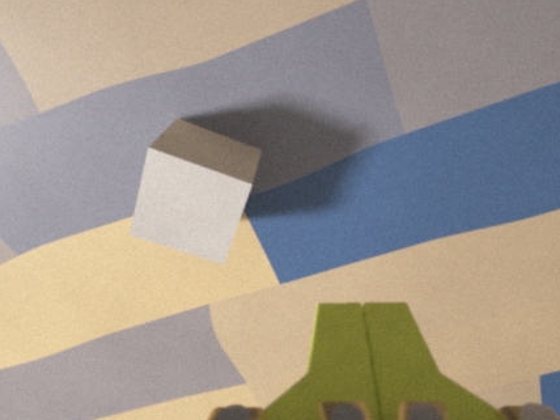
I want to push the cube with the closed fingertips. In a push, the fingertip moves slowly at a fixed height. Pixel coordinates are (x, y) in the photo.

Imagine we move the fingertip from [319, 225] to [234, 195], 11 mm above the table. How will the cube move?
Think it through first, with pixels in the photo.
In the photo, it goes mostly left.
The center of mass is at [199, 189]. Projected to the push's height, it's at [203, 183].
The push's line passes through the center of mass.
Pushing left, through the center of mass, slides it with almost no turn.
Answer: It slides along with almost no turn.
